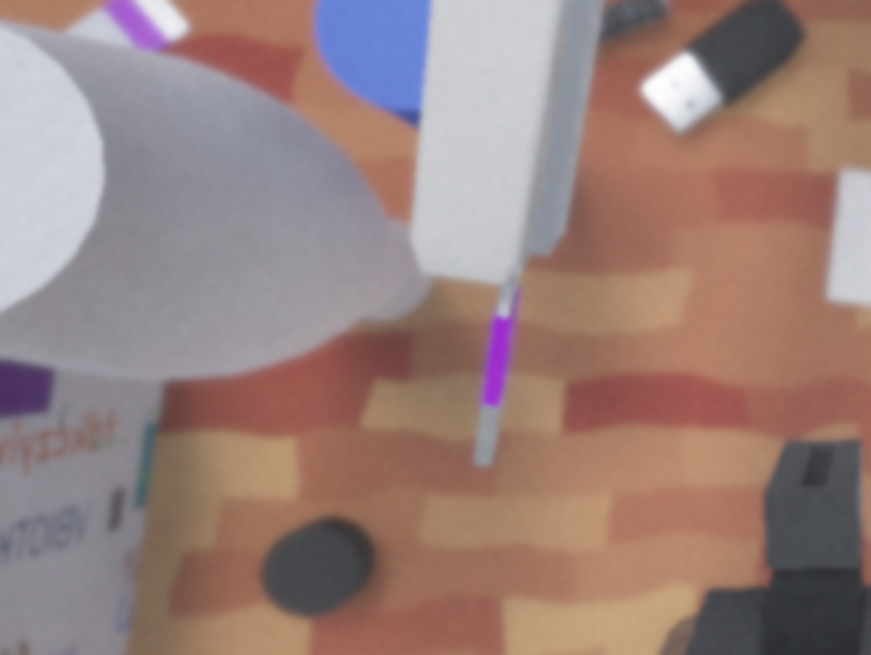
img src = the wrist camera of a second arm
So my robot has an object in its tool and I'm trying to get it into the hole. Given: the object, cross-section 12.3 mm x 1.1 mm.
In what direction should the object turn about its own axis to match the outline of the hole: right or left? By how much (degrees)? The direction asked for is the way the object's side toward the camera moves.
15° left

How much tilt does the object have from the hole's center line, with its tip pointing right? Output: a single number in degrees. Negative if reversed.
-10

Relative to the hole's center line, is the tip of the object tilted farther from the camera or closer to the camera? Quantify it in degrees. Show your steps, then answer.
If it were straight, the object would be seen about 79° from end-on
It's seen about 73° from end-on
Its rear end leans 79 - 73 = 6° closer to the camera, so its tip points farther from the camera
So: 6° farther

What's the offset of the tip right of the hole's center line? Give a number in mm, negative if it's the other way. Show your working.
Tip at (489, 437), hole at (817, 463)
Gap along the axis ≈ 2.9 mm
Pushed straight in, it lands at (491, 478)
Its miss has a component of 326.6 px left
Scale that way ≈ 14.24 px/mm
Offset = 326.6 / 14.24 = 22.9 mm
So: -22.9

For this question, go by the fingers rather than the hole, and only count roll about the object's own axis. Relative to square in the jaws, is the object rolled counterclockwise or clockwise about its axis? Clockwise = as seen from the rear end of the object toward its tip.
counterclockwise

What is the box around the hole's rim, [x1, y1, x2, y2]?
[799, 445, 832, 485]

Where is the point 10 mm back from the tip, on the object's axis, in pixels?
(508, 299)

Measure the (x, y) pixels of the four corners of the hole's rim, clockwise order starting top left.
(811, 445), (832, 445), (825, 485), (799, 485)

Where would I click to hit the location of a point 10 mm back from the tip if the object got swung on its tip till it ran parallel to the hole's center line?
(483, 296)

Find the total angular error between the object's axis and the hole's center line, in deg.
12
